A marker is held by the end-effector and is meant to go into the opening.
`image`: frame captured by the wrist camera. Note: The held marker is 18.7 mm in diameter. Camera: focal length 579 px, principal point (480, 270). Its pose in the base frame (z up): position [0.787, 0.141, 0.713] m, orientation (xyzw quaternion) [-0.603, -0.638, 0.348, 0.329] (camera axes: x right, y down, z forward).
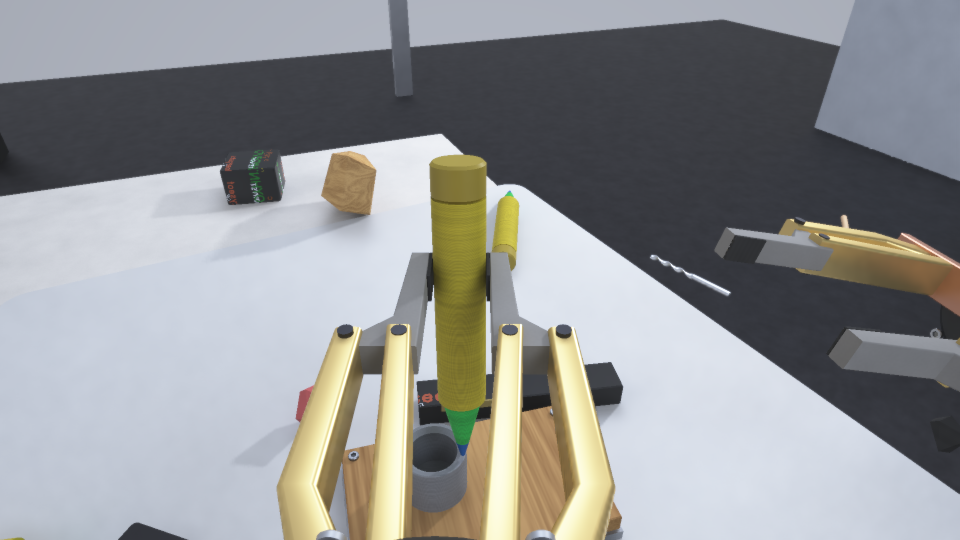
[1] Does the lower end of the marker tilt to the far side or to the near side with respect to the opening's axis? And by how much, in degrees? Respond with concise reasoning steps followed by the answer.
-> If it were straight, the marker would be seen about 40° from end-on
It's seen about 48° from end-on
Its tail end leans 48 - 40 = 8° to the far side, so its lower end points to the near side
Answer: near side, 8 degrees

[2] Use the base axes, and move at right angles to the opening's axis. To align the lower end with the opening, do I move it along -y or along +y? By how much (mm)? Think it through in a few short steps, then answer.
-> Move right ≈ -12.4 mm, along [-0.14, 0.99, 0.00]
Move to the far side ≈ 5.6 mm, along [-0.99, -0.14, 0.00]
y: -12.4 × 0.99 + 5.6 × -0.14 = -13.1 mm
Answer: -y, 13.1 mm

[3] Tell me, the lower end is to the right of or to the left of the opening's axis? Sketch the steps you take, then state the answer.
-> Lower end at (462, 454), opening at (432, 448)
Gap along the axis ≈ 1.9 mm
Pushed straight in, it lands at (462, 457)
Its miss has a component of 29.8 px right
Scale that way ≈ 2.41 px/mm
Offset = 29.8 / 2.41 = 12.4 mm
Answer: right

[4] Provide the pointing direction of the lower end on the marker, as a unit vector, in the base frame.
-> [0.15, 0.01, -0.99]

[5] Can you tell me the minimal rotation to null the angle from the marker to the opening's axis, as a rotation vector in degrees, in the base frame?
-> [-1, 9, 0]

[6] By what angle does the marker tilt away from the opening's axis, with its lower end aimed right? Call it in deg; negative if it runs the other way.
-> -1

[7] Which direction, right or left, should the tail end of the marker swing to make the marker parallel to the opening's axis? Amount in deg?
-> left, 1 degree

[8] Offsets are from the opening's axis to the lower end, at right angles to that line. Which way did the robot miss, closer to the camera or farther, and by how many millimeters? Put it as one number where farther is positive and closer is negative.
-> -5.6 mm

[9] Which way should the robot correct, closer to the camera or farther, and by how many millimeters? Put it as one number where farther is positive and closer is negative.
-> +5.6 mm
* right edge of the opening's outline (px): (457, 447)
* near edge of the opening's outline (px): (433, 468)
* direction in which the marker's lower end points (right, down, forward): [0.00, 0.91, 0.41]
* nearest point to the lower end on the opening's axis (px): (432, 445)
